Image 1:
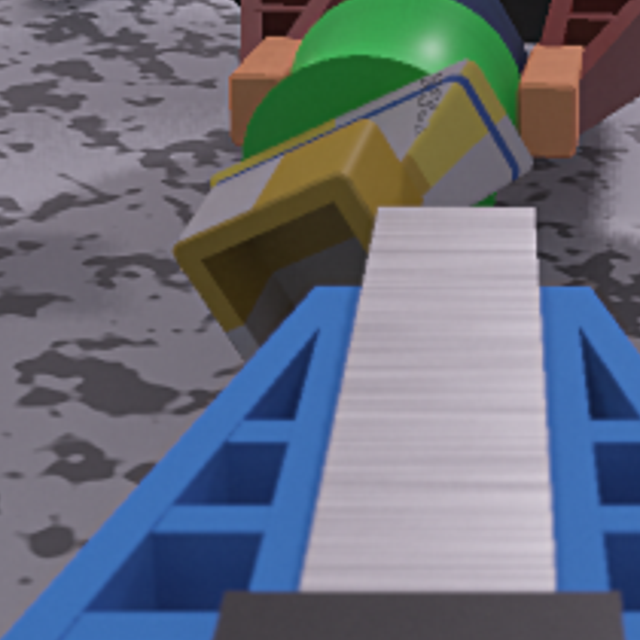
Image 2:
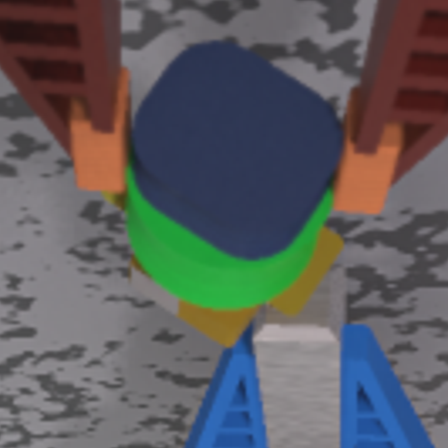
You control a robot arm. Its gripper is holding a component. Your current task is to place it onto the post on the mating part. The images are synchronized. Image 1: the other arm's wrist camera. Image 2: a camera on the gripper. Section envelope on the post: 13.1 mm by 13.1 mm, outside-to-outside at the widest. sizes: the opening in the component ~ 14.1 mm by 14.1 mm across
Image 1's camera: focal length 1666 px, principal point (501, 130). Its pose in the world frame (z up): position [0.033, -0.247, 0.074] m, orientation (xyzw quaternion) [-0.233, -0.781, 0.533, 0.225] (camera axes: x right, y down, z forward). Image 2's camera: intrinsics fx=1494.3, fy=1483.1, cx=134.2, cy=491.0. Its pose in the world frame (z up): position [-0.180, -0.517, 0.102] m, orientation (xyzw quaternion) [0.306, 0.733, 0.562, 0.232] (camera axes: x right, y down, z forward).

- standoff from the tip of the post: 2.3 mm
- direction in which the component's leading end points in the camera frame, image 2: [0.00, 0.14, 0.99]
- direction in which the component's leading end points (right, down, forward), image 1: [-0.15, 0.43, -0.89]
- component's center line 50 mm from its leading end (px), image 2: (235, 146)
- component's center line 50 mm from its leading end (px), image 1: (418, 71)

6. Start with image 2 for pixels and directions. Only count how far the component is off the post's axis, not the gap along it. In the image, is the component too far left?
Yes

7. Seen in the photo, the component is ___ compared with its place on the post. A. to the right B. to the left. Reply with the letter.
B
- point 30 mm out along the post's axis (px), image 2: (292, 204)
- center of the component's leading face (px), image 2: (212, 268)

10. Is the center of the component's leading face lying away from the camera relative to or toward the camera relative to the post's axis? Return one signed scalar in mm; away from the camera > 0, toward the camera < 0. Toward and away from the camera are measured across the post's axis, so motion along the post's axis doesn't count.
5.7

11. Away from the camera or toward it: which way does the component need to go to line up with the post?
toward
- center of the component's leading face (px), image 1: (308, 295)

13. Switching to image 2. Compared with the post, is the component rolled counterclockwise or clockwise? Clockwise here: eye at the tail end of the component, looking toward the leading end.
clockwise
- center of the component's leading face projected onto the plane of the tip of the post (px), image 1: (305, 305)
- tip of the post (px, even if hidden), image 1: (457, 271)

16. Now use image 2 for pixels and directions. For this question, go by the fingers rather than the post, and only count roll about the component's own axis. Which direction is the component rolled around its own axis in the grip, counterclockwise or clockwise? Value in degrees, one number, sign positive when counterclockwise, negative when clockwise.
-28
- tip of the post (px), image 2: (298, 297)
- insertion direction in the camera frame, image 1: [0.00, 0.30, -0.95]
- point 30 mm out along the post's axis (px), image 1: (465, 161)
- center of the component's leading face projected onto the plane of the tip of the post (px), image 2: (213, 274)

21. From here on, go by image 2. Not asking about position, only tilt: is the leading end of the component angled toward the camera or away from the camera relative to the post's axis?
away

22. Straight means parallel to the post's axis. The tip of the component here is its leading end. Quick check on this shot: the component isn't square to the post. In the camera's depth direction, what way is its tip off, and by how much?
Away from the camera, 10°

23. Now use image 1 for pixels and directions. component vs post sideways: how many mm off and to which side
12.4 mm, left

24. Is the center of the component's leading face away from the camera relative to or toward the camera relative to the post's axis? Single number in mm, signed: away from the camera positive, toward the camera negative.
5.6
